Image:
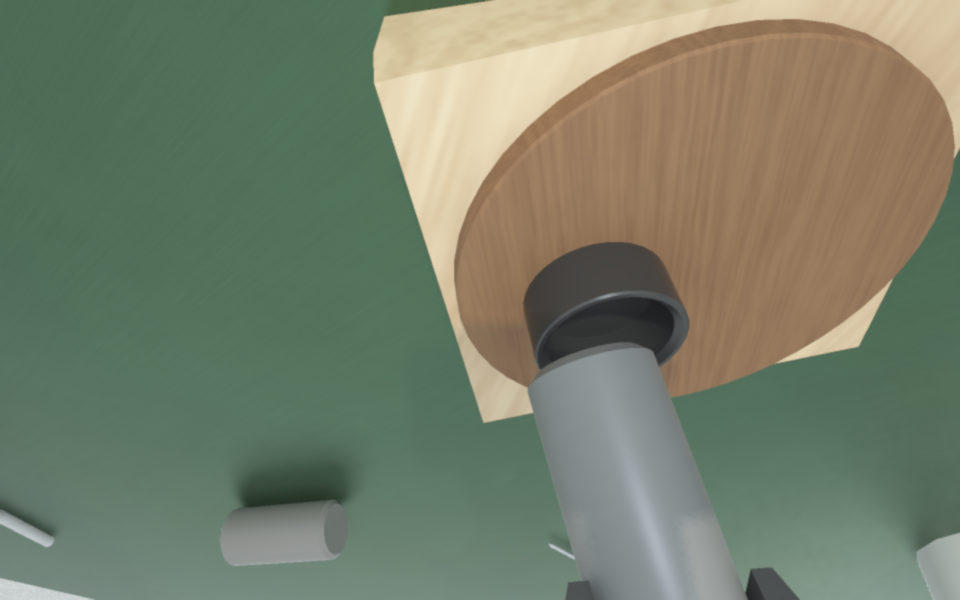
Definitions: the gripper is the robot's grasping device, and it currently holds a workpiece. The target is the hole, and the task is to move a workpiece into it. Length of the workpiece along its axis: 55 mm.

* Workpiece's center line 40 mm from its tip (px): x=657, y=578
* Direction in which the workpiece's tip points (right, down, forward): [-0.24, -0.88, 0.40]
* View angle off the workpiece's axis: 75°
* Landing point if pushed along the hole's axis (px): x=582, y=350
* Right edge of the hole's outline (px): x=676, y=326
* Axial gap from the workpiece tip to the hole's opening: 3.6 mm
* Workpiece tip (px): x=587, y=365
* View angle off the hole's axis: 56°
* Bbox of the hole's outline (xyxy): [548, 302, 676, 383]

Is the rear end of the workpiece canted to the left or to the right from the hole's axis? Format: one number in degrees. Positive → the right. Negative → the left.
1
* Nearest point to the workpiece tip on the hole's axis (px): x=617, y=360

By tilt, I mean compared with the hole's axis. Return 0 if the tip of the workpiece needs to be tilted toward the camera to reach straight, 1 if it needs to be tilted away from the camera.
1

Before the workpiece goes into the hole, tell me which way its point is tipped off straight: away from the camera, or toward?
Toward
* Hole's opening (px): x=612, y=345

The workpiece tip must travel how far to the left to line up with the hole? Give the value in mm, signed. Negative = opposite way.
-6.0
